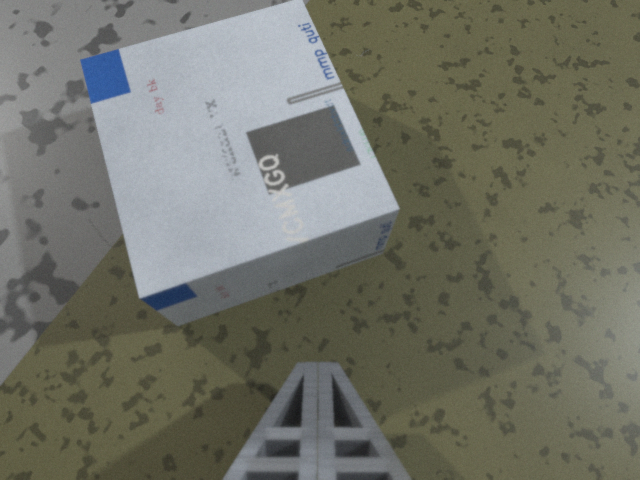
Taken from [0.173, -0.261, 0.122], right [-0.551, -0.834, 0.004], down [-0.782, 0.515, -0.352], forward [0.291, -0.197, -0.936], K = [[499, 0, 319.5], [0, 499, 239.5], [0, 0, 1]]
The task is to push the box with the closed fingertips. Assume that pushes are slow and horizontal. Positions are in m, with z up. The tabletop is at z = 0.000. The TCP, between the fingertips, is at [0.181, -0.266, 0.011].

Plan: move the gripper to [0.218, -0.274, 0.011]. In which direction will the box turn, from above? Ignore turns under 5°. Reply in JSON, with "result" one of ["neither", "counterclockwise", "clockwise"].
{"result": "neither"}
